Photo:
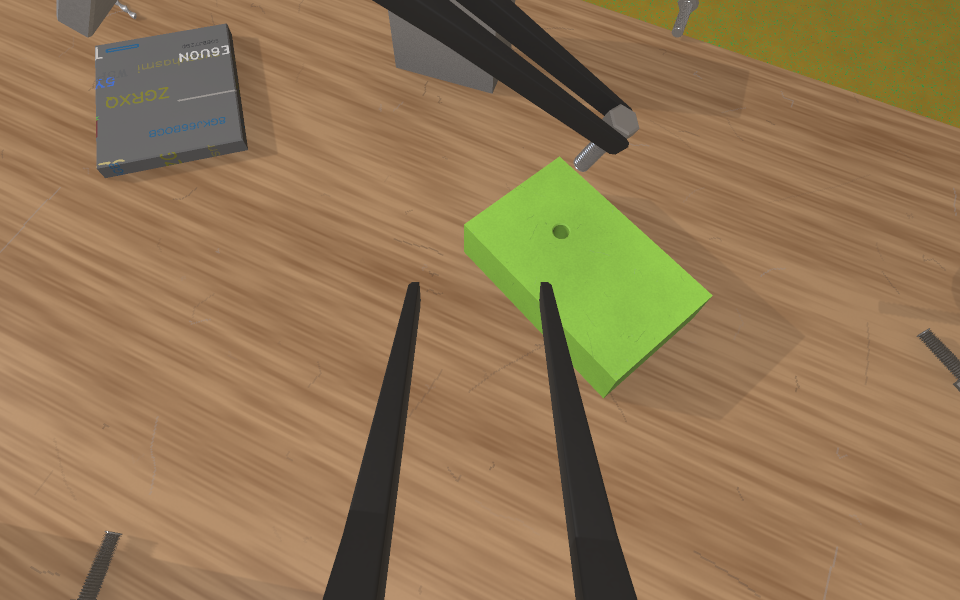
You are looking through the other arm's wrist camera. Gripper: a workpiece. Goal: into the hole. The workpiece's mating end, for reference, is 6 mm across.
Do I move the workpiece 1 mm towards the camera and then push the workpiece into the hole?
No. That move goes the wrong way. Tilt the workpiece's upper end 20° left, pivoting on its tip. Shift the workpiece 1 mm away from the camera. Then slide it straight in.
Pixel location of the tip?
(580,164)
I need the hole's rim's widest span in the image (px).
16 px
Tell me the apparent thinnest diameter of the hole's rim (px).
14 px
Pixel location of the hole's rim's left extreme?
(553,229)
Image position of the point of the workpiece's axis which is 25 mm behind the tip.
(622,122)
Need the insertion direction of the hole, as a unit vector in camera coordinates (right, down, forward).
[-0.02, 0.42, 0.91]
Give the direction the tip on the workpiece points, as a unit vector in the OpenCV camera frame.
[-0.35, 0.31, 0.88]
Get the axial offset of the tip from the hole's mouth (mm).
44 mm
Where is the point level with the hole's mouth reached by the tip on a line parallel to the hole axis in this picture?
(562,232)
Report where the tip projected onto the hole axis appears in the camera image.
(579,163)
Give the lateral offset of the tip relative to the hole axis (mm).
1 mm
